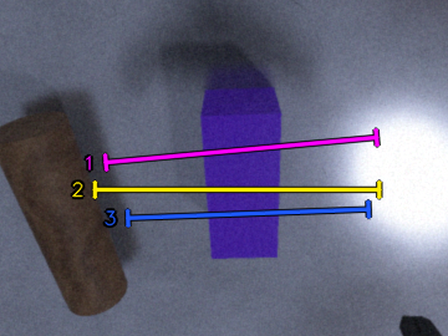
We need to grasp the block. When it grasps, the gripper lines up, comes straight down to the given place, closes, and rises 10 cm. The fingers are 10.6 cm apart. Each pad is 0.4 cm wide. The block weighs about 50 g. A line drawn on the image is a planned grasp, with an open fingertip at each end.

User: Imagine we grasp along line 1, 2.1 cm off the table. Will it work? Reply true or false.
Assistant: true
